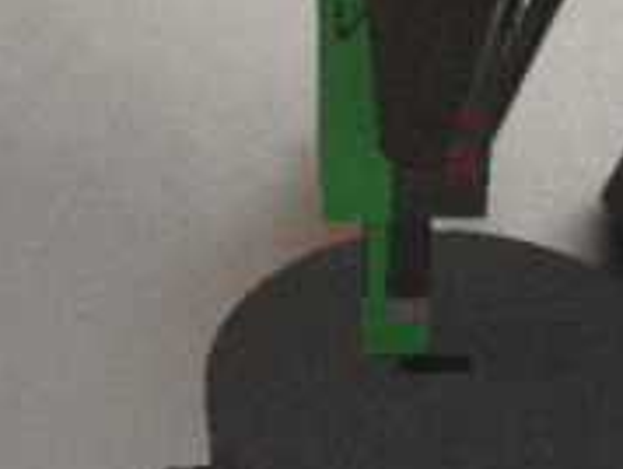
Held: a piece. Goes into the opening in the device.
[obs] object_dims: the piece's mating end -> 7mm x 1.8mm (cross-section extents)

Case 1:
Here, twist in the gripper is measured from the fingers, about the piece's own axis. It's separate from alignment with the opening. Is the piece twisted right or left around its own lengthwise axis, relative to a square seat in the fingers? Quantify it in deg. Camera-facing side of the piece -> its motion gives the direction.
right, 19.7 degrees
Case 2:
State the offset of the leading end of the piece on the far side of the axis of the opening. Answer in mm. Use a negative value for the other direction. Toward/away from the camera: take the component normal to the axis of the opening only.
1.7
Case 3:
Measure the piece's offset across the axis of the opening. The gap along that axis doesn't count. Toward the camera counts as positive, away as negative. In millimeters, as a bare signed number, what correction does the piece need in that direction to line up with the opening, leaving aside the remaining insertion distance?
1.7
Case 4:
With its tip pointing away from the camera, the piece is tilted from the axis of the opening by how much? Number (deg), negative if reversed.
-8.4
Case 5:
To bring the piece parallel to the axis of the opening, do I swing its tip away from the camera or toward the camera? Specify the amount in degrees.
away, 8.4 degrees
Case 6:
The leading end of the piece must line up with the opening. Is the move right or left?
right
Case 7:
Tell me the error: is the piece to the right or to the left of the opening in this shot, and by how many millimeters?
To the left, 4.6 millimeters
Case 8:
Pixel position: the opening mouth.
(435,364)
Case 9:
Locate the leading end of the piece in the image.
(394,348)
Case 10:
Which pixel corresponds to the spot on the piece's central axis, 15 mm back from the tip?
(397,224)
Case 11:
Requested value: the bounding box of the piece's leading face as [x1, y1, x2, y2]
[362, 343, 426, 353]
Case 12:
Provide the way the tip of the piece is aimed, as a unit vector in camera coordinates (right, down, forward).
[0.03, 0.85, 0.52]
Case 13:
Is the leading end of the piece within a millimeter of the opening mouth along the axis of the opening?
yes
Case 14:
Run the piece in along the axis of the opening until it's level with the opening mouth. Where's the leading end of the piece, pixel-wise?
(394,350)
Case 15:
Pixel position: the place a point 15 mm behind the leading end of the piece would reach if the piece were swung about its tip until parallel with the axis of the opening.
(400,235)
